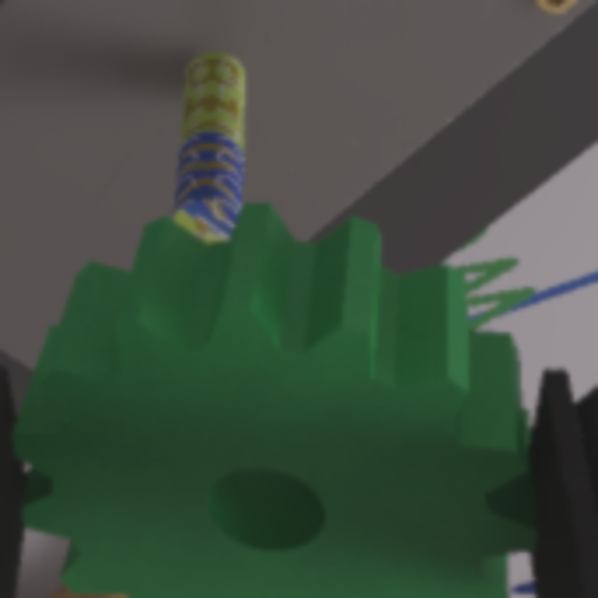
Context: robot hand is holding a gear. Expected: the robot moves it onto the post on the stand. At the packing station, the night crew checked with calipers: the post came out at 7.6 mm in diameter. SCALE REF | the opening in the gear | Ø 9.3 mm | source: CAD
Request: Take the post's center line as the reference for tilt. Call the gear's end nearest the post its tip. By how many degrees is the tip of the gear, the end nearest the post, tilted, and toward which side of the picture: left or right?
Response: 6.7° to the right
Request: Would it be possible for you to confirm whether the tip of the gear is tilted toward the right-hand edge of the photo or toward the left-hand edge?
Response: It is tilted toward the right-hand edge.
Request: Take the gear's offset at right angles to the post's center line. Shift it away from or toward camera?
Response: Away
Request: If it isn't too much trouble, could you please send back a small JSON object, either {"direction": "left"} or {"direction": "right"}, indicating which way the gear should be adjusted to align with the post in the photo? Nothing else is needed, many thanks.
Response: {"direction": "left"}
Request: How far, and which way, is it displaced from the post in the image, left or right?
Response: 7.6 mm right
